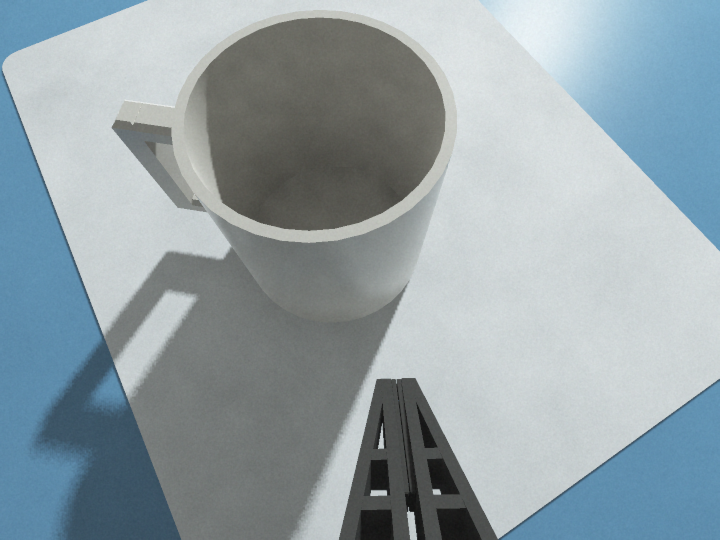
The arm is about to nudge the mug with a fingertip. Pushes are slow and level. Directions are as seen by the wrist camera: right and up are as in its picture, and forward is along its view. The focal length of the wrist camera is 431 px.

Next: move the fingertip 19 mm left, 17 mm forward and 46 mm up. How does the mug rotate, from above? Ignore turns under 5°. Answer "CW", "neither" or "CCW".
neither

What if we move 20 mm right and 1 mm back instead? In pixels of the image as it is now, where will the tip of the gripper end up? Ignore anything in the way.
(464, 388)

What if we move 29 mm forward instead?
(389, 365)

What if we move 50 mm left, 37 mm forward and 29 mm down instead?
(256, 435)

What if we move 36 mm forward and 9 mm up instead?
(387, 336)
